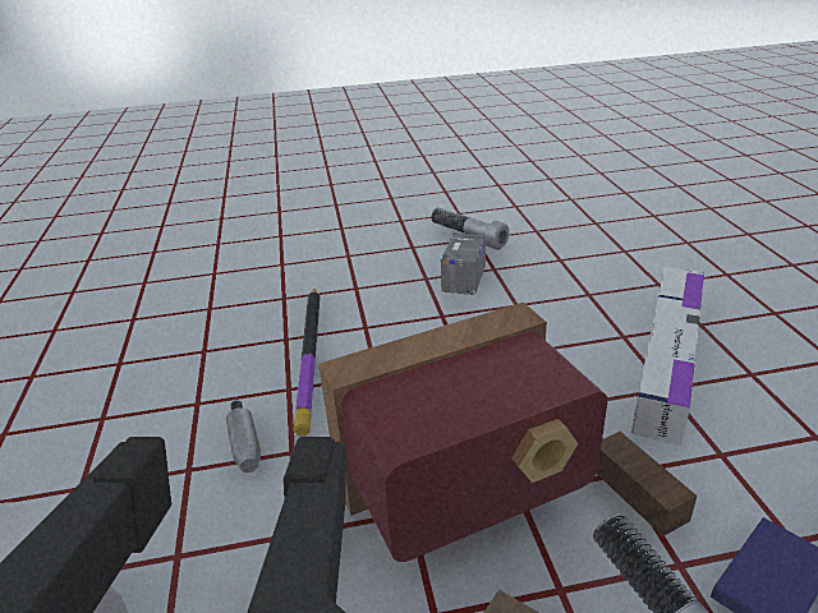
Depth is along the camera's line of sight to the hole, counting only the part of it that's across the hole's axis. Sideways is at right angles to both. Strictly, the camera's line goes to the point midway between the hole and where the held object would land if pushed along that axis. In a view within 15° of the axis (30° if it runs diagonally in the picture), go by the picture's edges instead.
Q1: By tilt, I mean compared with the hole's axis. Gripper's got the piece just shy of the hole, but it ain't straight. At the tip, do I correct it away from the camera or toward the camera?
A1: Away

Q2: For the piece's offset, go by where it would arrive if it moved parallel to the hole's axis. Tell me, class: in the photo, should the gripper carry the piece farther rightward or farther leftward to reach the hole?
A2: It should carry it farther rightward.

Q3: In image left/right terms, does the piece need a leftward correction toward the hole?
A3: No

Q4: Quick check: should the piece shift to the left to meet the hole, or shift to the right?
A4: It should shift to the right.

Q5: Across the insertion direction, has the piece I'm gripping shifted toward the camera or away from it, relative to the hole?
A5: It has shifted toward the camera.

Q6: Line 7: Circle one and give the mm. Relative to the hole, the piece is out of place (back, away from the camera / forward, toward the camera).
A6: Forward, toward the camera, 1.2 mm
